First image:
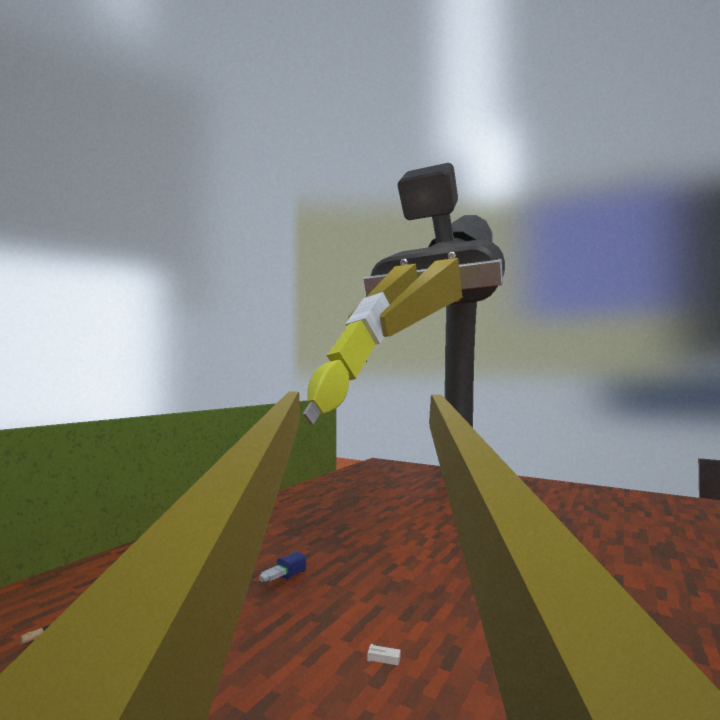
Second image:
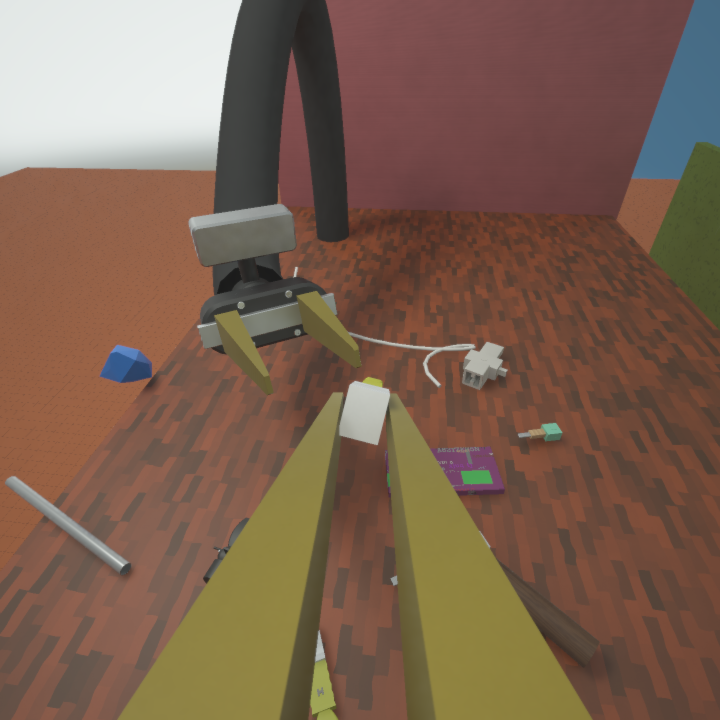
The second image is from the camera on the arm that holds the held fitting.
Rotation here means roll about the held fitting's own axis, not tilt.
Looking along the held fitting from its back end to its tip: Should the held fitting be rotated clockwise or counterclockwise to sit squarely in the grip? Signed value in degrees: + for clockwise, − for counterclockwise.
-13
